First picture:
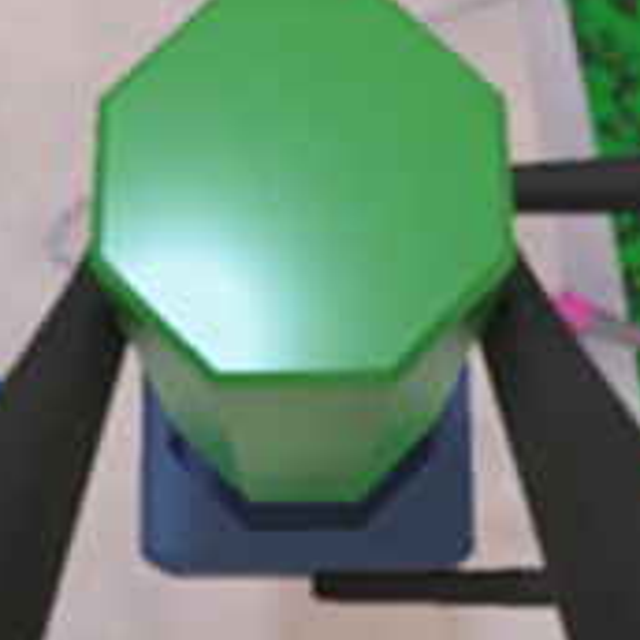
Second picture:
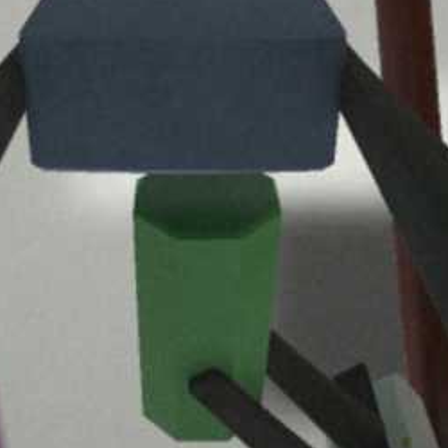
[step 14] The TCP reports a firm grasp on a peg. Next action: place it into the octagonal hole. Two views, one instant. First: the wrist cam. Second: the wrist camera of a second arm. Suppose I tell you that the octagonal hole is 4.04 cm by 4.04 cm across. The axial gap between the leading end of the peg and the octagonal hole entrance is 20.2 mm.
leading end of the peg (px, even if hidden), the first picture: [303, 374]
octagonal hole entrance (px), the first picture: [302, 396]
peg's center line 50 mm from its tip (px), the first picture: [302, 274]
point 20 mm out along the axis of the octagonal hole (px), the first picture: [302, 369]
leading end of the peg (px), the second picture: [206, 192]
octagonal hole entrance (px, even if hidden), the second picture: [205, 119]
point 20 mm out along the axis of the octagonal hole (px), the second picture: [203, 191]
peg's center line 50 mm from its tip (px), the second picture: [203, 335]
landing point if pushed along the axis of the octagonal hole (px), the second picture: [208, 119]
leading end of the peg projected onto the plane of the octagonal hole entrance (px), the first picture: [303, 401]
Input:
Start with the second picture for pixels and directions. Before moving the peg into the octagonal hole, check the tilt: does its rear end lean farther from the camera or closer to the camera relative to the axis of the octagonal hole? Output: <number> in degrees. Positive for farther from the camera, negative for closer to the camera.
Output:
0
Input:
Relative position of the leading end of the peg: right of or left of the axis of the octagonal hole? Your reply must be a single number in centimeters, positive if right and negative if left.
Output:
0.07
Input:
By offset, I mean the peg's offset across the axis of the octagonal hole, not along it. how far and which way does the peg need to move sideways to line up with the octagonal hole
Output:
0.7 mm left
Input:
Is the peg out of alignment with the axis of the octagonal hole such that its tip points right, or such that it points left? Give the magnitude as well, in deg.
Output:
0 deg
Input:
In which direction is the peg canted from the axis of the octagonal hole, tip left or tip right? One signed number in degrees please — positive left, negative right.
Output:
0
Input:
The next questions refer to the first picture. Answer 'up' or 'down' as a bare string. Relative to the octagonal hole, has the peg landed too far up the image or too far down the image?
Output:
down
